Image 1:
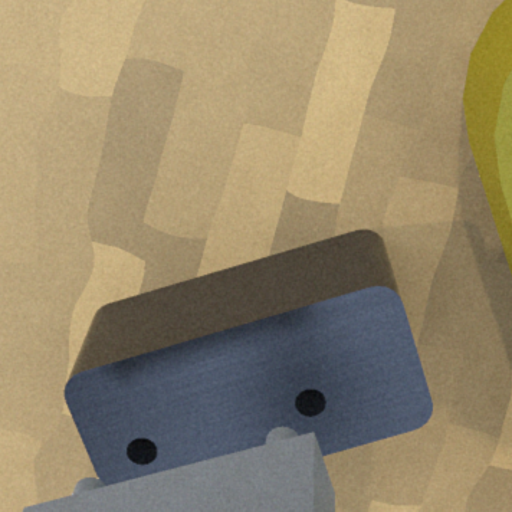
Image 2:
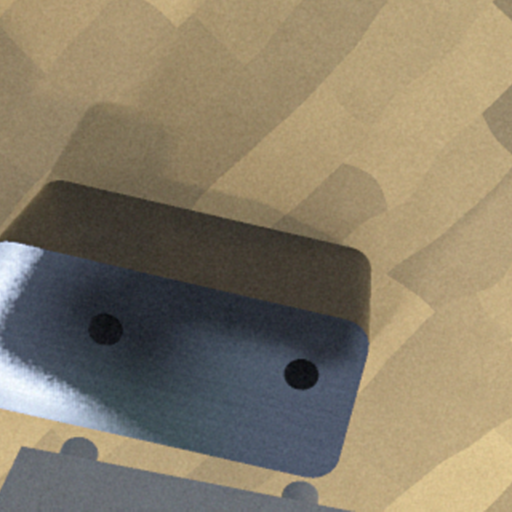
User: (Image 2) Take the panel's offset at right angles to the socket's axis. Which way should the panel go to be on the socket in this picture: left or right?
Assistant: left

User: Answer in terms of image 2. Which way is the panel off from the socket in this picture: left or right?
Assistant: right

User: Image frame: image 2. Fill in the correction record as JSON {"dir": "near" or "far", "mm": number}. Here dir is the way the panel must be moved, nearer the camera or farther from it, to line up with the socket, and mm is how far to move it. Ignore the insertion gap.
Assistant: {"dir": "near", "mm": 6}

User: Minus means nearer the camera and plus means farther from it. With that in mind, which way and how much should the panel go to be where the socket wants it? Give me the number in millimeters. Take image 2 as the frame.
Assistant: -6 mm

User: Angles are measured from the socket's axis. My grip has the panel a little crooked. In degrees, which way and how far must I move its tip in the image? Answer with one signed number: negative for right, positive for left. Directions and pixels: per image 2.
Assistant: -2.6°
